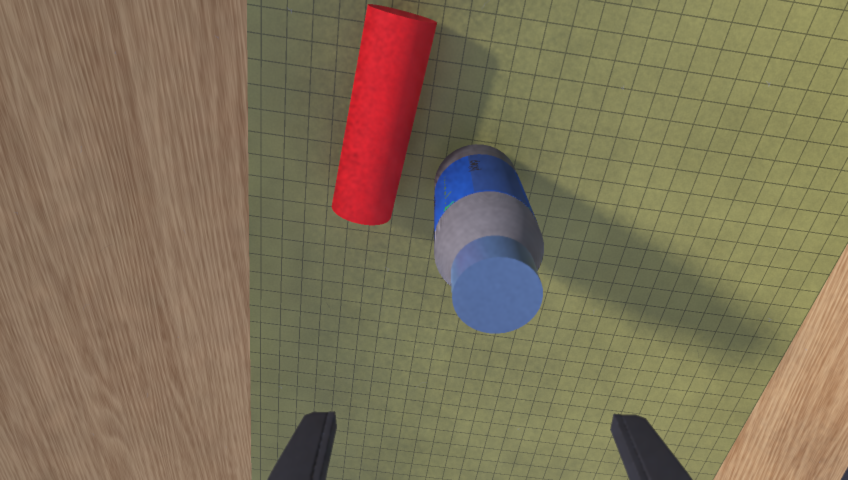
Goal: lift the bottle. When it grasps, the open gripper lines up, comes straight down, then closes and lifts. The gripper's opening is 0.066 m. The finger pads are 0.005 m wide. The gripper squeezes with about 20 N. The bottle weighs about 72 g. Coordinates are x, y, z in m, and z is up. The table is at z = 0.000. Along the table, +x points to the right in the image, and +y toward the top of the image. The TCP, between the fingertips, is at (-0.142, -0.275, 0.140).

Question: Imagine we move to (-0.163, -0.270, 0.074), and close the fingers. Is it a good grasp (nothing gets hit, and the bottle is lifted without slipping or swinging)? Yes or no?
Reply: No

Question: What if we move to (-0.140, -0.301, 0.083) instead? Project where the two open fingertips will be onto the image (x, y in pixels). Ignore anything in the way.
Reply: (373, 353) and (557, 354)

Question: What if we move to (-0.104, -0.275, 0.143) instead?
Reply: (492, 430) and (776, 432)

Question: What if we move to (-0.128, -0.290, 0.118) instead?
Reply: (401, 399) and (629, 401)

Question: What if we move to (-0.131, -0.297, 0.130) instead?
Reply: (385, 449) and (624, 451)

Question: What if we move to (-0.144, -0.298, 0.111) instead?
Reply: (350, 400) and (563, 402)

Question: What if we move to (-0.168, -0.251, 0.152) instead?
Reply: (189, 371) and (516, 373)
